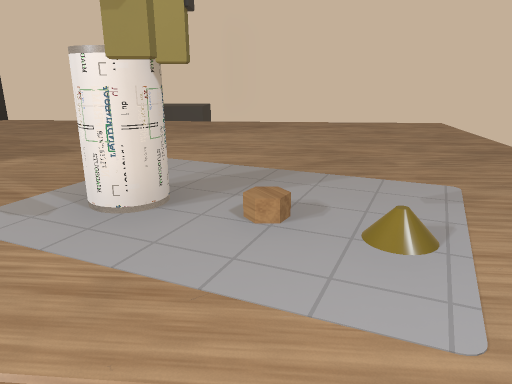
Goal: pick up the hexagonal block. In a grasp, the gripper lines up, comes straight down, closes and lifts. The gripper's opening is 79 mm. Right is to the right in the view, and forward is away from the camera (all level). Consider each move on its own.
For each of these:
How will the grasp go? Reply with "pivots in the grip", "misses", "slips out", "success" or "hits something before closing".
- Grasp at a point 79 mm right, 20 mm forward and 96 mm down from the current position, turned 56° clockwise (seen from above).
success
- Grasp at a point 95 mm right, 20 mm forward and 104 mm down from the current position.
slips out
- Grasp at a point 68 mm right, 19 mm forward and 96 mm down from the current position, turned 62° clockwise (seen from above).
success
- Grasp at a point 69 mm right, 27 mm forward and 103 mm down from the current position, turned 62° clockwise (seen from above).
success
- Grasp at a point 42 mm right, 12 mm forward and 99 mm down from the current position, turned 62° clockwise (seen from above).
hits something before closing
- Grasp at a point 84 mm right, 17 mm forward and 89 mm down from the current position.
misses
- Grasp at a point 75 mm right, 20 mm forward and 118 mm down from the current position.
hits something before closing
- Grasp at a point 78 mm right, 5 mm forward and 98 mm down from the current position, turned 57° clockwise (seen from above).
success
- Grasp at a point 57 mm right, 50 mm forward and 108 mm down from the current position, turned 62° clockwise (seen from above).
misses
